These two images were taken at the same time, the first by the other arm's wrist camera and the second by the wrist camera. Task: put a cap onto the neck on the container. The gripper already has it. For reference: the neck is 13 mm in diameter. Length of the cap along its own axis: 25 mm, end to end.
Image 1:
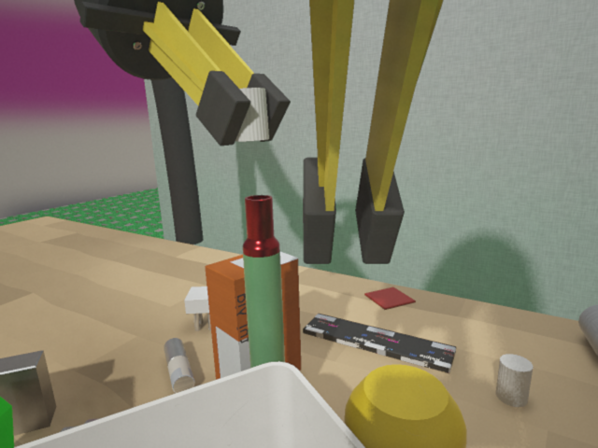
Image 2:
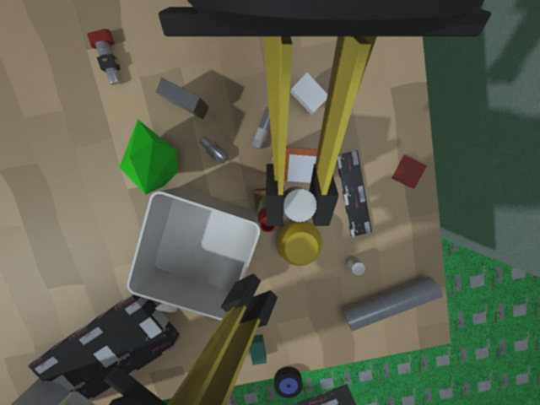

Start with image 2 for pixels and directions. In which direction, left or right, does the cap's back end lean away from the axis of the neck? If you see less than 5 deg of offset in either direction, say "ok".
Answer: ok
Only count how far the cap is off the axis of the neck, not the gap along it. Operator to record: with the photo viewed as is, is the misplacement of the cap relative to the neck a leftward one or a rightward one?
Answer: Rightward
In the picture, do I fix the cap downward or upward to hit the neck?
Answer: Fix it downward in the picture.
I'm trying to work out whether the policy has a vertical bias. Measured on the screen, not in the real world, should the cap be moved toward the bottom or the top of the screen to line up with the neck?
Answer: Bottom
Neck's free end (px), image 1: (258, 197)
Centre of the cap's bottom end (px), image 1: (252, 140)
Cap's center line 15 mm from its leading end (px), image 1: (249, 110)
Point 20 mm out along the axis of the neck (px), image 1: (256, 154)
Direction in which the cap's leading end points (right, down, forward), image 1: [0.06, 0.96, 0.26]
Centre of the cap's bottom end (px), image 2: (294, 200)
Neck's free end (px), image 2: (267, 224)
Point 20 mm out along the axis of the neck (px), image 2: (268, 231)
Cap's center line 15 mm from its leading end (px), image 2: (297, 203)
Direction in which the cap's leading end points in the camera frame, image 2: [0.00, -0.13, 0.99]
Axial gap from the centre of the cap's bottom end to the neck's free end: 24.9 mm
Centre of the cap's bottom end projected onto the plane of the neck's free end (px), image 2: (290, 195)
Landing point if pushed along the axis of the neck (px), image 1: (254, 187)
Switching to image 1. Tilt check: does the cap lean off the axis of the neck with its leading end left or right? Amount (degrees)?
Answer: Right, 1.7 deg
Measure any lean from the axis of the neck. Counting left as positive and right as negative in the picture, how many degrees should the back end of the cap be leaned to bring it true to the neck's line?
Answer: -1.7°
